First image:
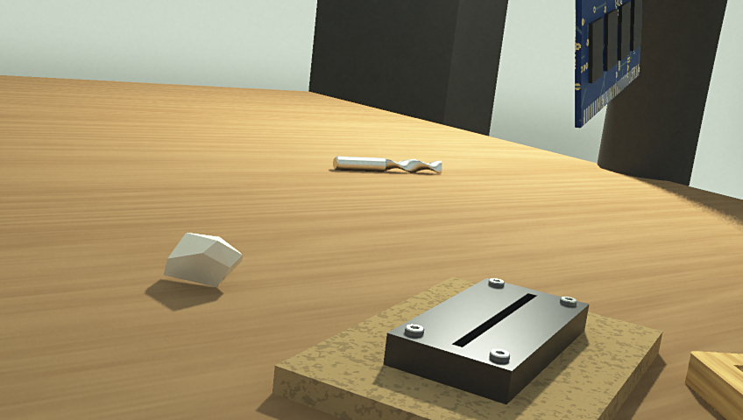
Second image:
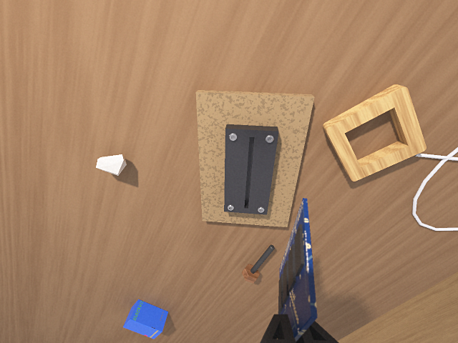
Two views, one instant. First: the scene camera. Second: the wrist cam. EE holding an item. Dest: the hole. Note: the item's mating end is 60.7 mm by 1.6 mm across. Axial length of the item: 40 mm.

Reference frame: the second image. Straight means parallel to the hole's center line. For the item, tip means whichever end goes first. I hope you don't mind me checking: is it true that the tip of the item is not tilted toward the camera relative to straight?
No
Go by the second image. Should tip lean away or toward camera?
away
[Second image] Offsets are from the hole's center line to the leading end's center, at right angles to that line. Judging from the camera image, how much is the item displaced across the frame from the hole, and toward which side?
20.8 mm toward the right
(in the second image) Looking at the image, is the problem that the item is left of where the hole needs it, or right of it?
It's right of it.
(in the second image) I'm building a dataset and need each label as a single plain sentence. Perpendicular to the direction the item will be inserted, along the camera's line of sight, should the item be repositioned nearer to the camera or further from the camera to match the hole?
It should be repositioned further from the camera.
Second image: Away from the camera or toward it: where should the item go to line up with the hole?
Away from it
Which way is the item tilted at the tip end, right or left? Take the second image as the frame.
Right
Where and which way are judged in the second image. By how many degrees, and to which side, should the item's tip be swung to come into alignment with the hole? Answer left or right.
8 degrees, left
